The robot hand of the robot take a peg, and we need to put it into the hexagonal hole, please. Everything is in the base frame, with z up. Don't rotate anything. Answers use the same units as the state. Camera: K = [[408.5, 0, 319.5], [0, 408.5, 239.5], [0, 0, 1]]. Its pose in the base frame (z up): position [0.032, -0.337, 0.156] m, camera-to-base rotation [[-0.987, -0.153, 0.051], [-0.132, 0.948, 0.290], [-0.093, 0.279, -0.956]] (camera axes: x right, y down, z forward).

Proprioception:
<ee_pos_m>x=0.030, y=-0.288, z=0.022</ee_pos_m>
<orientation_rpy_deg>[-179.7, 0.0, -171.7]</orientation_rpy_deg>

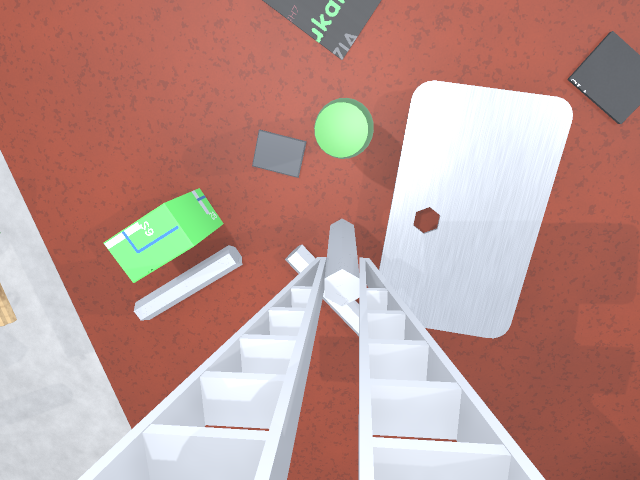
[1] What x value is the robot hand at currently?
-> 0.030
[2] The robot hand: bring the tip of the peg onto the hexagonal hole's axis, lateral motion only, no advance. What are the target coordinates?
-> x=-0.008, y=-0.298, z=0.022
